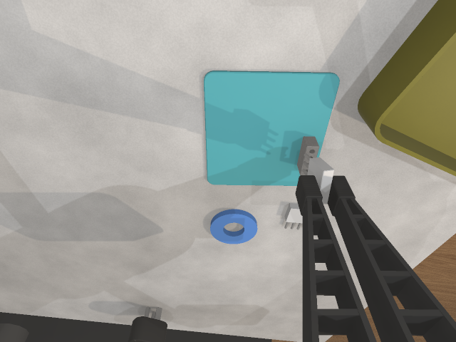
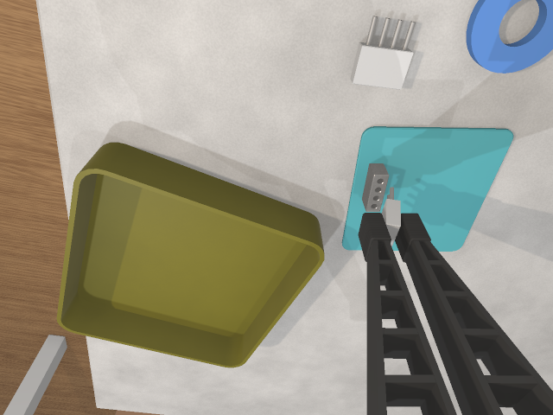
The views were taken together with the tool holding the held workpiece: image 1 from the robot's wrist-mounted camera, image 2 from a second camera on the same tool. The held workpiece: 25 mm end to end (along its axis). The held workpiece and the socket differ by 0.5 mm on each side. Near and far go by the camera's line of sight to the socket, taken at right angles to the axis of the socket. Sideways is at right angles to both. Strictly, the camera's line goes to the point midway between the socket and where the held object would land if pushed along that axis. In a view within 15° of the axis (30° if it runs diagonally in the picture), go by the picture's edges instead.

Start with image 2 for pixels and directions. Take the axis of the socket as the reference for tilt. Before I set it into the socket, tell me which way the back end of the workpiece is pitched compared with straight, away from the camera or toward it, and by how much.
Away from the camera by 3°
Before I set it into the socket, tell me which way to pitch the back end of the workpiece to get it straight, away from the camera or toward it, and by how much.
Toward the camera by 3°
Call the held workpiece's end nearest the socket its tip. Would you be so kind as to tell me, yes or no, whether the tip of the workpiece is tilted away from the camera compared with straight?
No
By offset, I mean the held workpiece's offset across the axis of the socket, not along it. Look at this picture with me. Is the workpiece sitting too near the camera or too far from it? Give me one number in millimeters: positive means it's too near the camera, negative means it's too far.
-2.1 mm
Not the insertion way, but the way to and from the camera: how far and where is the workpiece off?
2.1 mm too far from the camera
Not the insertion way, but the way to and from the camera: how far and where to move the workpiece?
2.1 mm closer to the camera
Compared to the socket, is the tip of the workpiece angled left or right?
Right.
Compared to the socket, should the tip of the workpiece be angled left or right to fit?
Left.
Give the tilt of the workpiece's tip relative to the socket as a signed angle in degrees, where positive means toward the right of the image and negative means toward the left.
+16°
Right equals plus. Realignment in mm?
-3.8 mm
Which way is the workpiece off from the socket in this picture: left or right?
right
